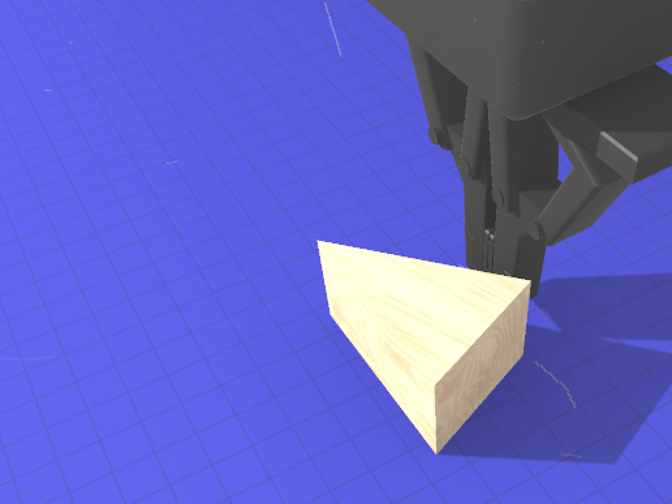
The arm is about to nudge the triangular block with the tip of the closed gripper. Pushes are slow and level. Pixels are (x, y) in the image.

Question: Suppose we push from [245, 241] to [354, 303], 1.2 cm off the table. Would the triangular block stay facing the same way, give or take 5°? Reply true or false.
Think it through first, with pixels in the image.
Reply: In the image, it goes mostly right.
The center of mass is at [426, 337]. Projected to the push's height, it's at [426, 345].
The push's line passes through the center of mass.
Pushing right, through the center of mass, slides it with almost no turn.
Answer: true
